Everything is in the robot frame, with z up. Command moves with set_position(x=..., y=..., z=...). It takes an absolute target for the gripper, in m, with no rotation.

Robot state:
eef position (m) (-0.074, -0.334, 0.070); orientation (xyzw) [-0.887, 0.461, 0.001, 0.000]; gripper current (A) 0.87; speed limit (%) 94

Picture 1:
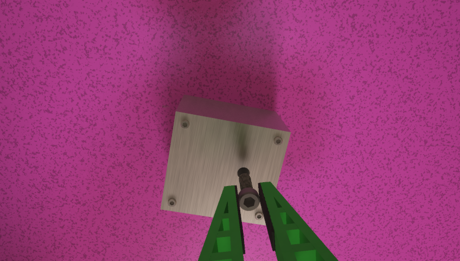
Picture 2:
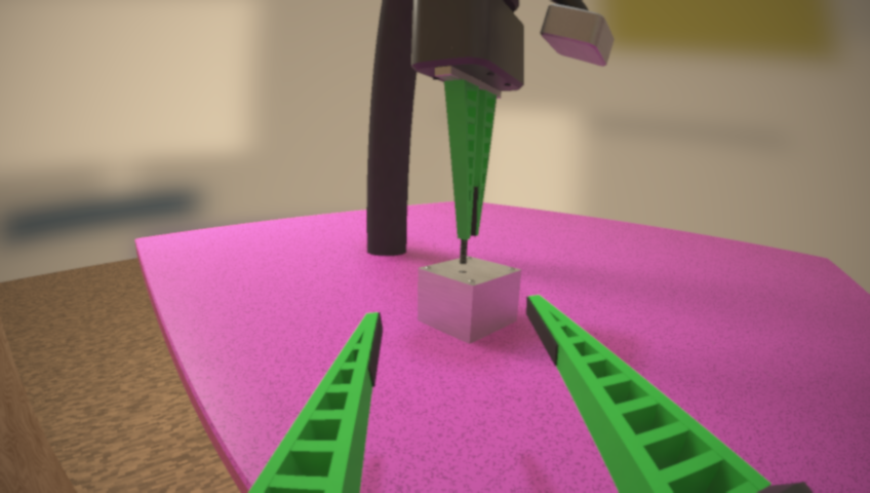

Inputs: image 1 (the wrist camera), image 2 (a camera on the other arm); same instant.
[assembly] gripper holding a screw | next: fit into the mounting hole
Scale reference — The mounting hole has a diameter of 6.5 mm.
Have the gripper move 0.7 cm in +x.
set_position(x=-0.067, y=-0.334, z=0.070)
